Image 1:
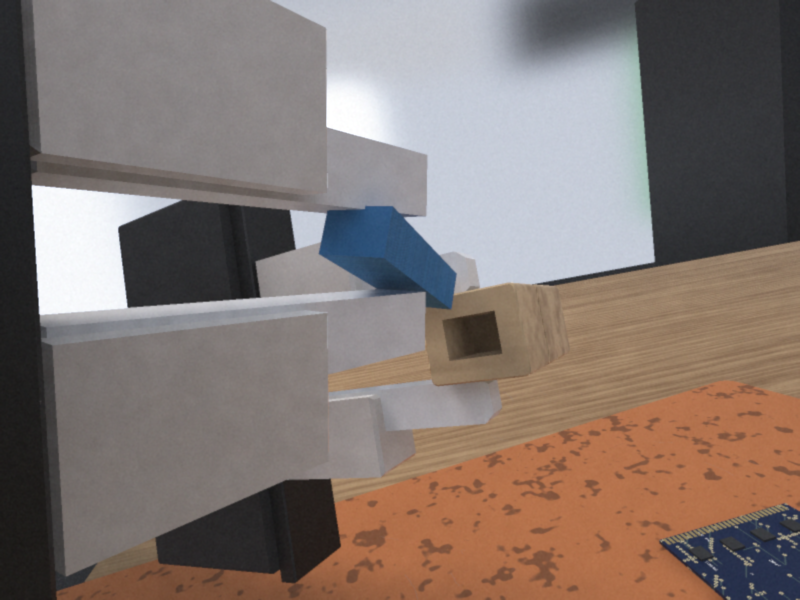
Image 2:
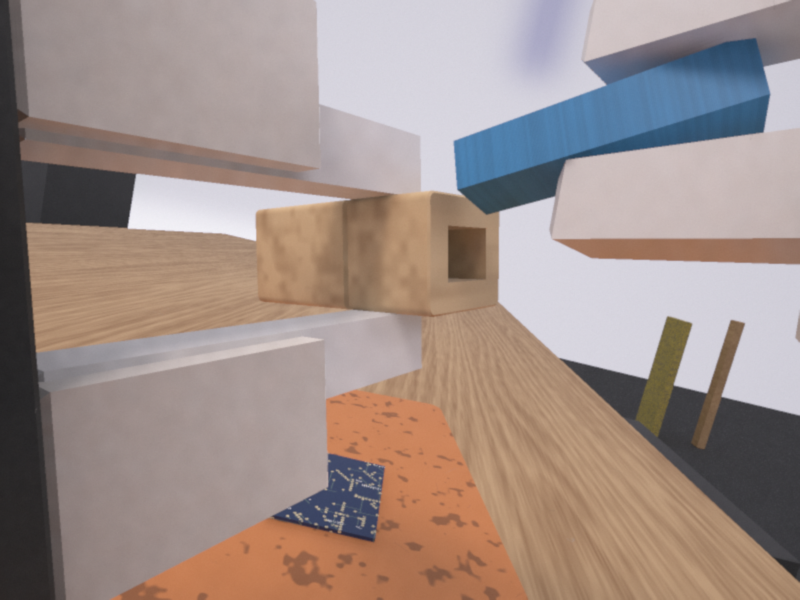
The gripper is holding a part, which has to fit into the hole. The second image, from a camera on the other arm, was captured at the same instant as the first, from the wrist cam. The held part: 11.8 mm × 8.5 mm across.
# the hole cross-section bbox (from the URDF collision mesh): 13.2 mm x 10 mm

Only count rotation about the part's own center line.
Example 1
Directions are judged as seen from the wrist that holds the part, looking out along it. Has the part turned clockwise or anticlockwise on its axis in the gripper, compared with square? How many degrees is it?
Clockwise, 3 degrees
